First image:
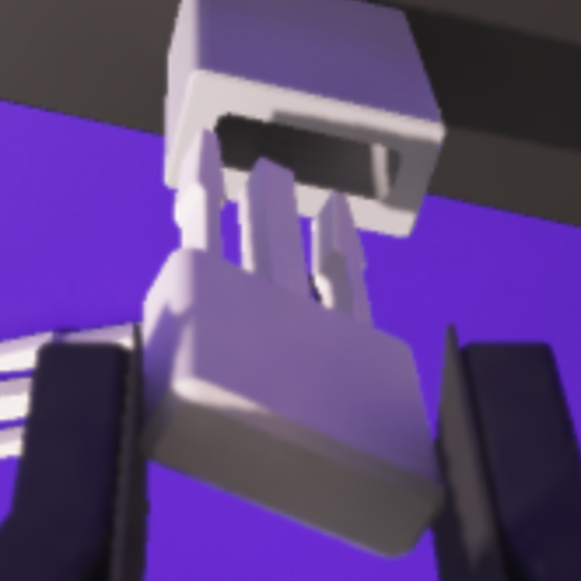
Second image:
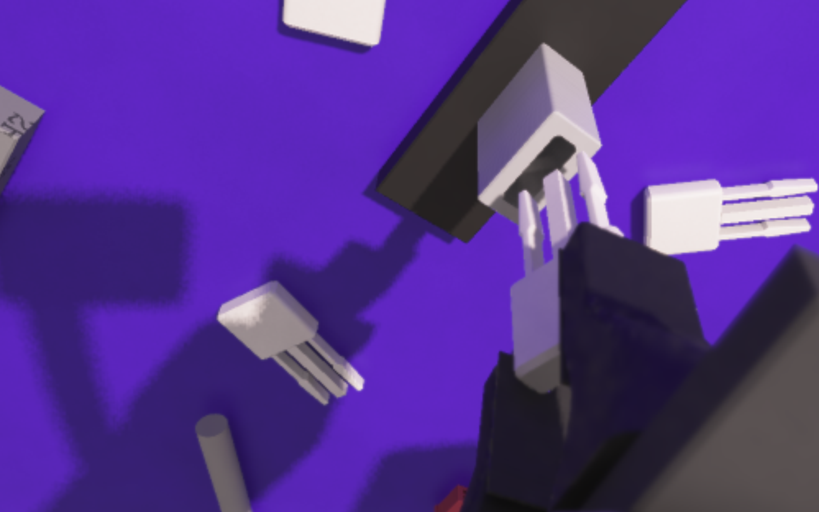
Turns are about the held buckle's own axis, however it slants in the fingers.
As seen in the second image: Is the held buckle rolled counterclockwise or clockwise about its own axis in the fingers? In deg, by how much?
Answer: 28° clockwise
